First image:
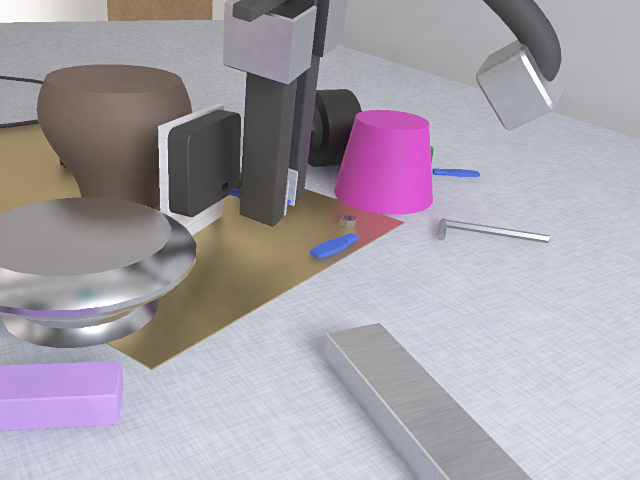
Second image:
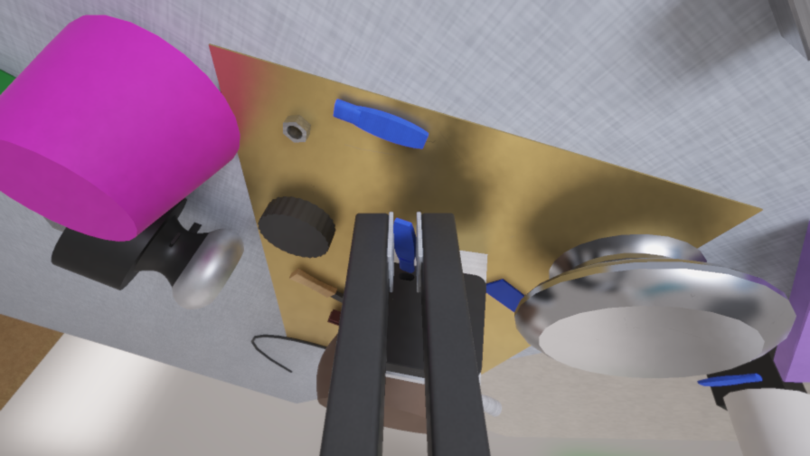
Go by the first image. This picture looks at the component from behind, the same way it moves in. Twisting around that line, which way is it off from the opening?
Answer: Clockwise.
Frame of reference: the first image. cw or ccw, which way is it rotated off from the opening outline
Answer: cw
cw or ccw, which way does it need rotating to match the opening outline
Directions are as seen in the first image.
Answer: ccw
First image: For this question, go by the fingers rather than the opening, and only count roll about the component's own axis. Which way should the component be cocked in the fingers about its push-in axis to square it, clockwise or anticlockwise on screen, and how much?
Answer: anticlockwise, 25°
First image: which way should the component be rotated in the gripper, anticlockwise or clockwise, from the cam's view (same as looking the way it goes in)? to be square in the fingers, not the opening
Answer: anticlockwise
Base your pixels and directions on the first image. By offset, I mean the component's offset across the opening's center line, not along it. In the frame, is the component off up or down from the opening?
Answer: down
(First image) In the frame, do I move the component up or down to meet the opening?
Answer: up
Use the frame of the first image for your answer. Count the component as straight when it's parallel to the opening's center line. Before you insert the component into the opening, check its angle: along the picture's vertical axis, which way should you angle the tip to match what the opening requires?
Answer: Up
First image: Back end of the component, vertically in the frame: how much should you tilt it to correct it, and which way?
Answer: 2°, down
